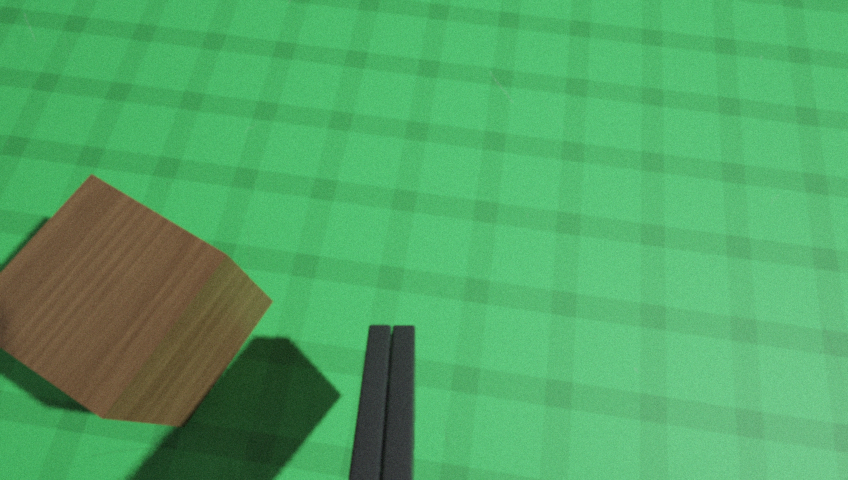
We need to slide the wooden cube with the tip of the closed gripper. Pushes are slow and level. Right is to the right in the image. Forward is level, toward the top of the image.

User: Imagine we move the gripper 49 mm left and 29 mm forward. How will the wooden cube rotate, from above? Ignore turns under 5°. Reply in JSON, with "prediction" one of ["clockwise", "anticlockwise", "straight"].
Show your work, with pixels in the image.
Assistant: The push goes from [393, 363] to [177, 233].
In the image, it goes mostly left.
The center of mass is at [141, 308]. Projected to the push's height, it's at [118, 296].
The push's line passes above the center of mass.
Pushing left, above the center of mass, turns it counterclockwise.
Answer: {"prediction": "anticlockwise"}

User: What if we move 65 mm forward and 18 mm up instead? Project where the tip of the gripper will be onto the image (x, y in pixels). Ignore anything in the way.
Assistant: [395, 48]

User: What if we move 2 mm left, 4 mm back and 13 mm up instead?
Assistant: [377, 372]

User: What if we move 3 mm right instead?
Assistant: [407, 363]

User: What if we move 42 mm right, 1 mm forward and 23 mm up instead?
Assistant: [639, 336]

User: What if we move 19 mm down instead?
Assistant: [397, 375]
